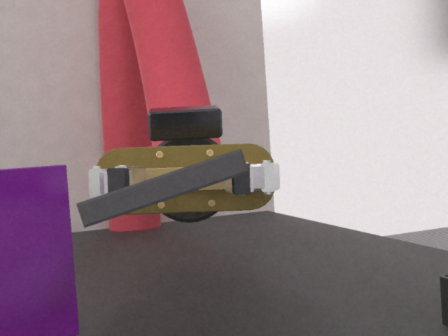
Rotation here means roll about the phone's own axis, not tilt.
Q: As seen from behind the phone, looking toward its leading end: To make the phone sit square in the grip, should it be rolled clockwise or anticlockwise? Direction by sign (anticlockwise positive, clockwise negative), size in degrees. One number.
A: +17
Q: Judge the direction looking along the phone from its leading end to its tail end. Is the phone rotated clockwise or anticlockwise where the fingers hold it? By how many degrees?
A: 17° anticlockwise
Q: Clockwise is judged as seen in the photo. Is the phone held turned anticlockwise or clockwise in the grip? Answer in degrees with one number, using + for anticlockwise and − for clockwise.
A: +17
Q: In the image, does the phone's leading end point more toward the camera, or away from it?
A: Toward
